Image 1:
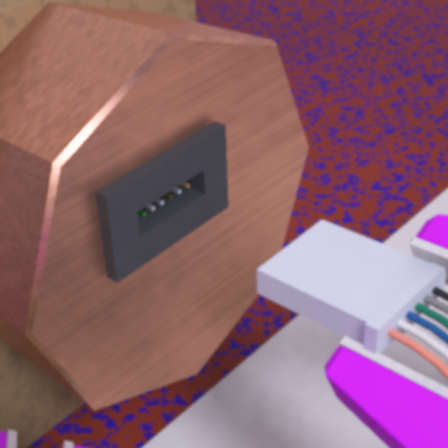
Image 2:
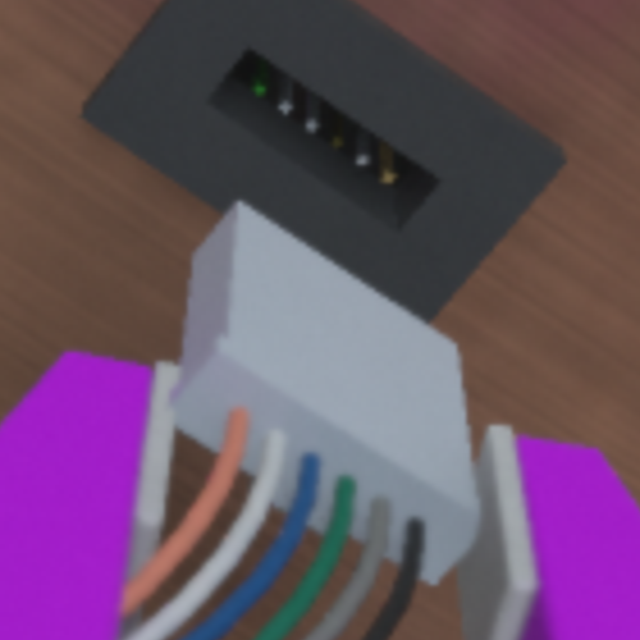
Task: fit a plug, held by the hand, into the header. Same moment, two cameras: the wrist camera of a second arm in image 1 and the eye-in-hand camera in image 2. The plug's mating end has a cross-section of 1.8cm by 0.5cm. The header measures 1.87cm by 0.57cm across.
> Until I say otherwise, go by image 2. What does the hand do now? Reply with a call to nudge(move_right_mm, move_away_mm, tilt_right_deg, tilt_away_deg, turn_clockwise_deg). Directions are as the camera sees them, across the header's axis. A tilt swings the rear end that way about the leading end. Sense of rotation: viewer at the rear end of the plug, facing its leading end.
nudge(-0.1, -0.2, 0, 0, 0)
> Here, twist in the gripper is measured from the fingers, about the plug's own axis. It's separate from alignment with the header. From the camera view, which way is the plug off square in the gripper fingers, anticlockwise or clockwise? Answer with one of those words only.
clockwise
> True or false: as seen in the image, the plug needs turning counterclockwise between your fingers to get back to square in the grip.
True
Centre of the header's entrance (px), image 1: [172, 202]
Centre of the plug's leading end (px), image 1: [288, 254]
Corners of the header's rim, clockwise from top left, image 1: [137, 211], [203, 169], [205, 193], [139, 236]
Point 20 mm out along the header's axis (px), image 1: [256, 240]
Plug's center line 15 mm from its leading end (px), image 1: [368, 290]
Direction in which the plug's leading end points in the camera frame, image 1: [-0.64, -0.33, 0.69]
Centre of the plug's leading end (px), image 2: [326, 298]
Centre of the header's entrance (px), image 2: [324, 141]
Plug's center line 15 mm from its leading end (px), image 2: [327, 410]
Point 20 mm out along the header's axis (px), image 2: [324, 252]
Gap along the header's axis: 26.7 mm
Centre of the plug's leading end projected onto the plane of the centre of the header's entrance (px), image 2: [325, 144]
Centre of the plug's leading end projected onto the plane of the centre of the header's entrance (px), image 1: [173, 202]
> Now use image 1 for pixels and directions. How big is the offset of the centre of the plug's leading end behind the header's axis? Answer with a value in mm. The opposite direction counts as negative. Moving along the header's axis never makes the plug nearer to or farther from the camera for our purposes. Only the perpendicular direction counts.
0.2
